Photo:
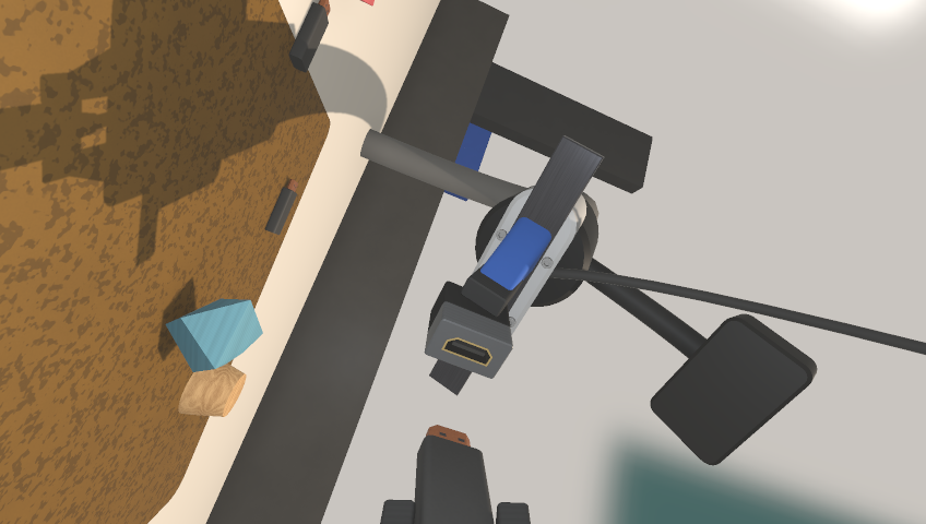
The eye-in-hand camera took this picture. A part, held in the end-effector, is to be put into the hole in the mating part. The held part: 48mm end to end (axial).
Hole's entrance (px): (468, 350)
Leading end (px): (448, 434)
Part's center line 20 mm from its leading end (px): (451, 481)
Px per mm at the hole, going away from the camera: 2.5
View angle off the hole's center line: 39°
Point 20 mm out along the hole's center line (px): (468, 398)
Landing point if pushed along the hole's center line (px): (450, 409)
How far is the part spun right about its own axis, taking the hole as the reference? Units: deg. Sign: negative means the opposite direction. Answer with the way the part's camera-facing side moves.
-2
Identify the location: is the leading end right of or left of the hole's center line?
Left
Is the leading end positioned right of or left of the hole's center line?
Left
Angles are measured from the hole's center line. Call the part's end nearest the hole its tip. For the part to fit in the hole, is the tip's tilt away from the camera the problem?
Yes
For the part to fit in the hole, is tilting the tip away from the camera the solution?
No
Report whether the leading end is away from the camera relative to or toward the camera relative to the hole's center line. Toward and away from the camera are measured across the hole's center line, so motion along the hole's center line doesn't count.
Away
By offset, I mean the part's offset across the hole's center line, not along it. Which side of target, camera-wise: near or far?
Far.
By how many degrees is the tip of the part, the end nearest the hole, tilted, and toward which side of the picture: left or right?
5° to the left
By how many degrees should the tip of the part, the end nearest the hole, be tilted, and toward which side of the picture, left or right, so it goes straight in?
5° to the right
